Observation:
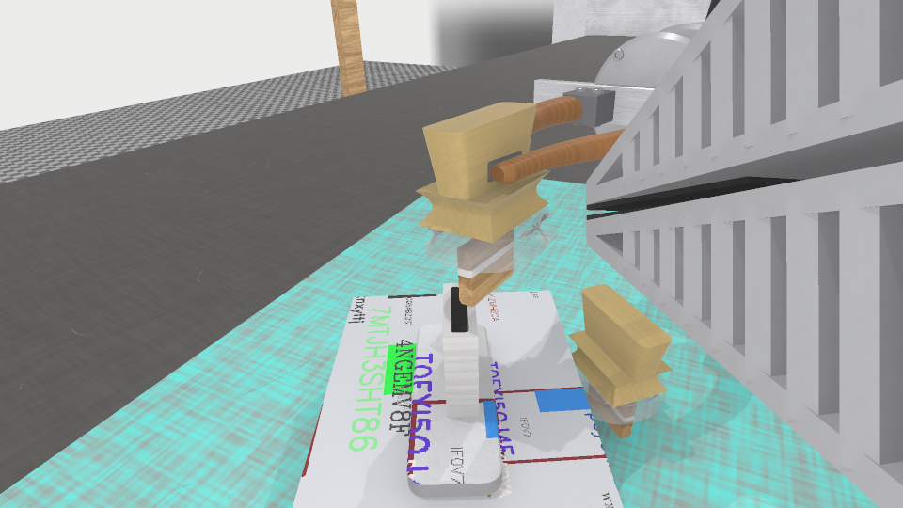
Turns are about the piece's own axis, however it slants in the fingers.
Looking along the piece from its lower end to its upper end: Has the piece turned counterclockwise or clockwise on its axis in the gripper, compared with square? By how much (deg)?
8° clockwise

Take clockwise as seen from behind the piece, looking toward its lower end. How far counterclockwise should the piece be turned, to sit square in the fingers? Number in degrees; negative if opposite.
-8

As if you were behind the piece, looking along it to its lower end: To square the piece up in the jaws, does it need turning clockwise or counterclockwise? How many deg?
8° clockwise
